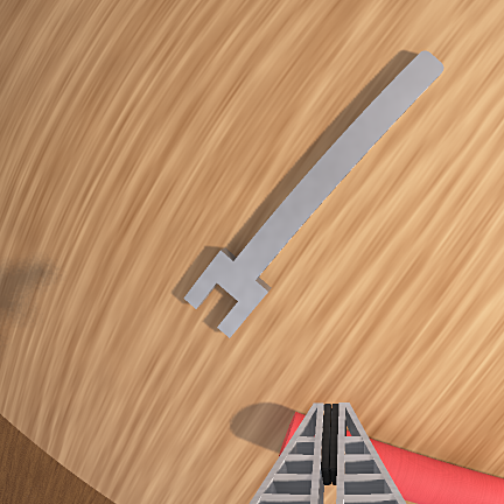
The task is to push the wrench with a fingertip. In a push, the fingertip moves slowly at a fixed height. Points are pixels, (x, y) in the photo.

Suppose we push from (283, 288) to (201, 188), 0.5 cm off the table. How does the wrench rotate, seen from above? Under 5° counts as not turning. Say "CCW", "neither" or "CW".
CW

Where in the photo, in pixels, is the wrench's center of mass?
(304, 200)

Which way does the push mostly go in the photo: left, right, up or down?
up
